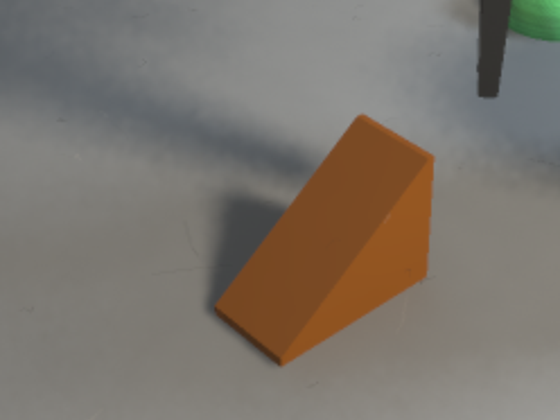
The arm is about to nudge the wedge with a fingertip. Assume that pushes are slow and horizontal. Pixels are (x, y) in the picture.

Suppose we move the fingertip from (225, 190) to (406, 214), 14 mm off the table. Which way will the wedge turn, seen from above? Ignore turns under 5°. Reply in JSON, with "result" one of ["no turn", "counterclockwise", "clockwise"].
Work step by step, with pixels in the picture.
In the picture, it goes mostly right.
The center of mass is at (344, 242).
The push's line passes above the center of mass.
Pushing right, above the center of mass, turns it clockwise.
Answer: {"result": "clockwise"}
